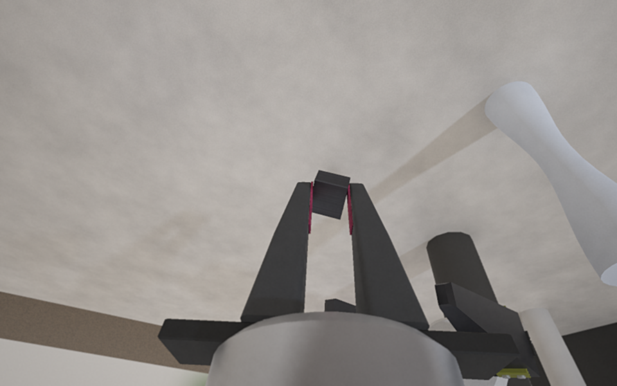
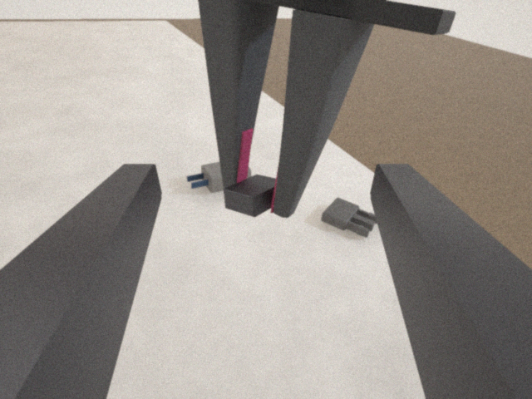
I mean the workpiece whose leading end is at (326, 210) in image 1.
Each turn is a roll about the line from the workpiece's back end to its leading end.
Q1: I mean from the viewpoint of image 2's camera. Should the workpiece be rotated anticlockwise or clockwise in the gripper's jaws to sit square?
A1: Clockwise
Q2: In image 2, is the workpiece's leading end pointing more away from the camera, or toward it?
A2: Toward
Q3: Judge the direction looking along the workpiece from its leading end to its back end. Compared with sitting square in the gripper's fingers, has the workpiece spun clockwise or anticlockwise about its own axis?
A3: Anticlockwise
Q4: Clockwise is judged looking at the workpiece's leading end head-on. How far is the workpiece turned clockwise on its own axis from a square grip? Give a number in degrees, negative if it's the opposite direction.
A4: -13
